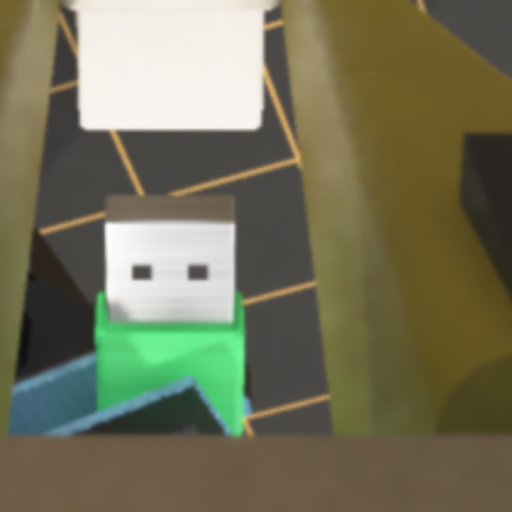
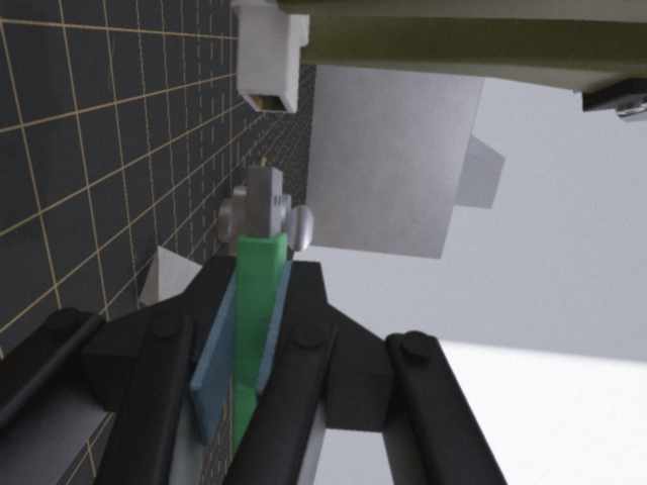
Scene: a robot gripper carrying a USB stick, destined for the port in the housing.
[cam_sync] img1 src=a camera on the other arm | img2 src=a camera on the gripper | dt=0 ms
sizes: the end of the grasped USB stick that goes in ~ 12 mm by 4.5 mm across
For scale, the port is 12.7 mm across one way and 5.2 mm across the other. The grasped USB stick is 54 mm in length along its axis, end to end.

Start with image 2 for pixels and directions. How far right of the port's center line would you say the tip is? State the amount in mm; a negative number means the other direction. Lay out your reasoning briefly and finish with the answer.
Tip at (266, 168), port at (269, 103)
Gap along the axis ≈ 11.4 mm
Pushed straight in, it lands at (269, 103)
Its miss has a component of 0.3 px left
Scale that way ≈ 5.7 px/mm
Offset = 0.3 / 5.7 = 0.1 mm
Answer: -0.1
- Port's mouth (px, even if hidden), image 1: (170, 104)
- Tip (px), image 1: (169, 207)
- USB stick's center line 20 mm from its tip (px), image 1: (169, 373)
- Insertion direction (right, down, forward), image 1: [0.00, -0.89, -0.47]
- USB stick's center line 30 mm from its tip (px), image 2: (260, 330)
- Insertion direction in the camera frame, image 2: [0.06, -0.99, -0.10]
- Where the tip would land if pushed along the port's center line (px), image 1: (169, 104)
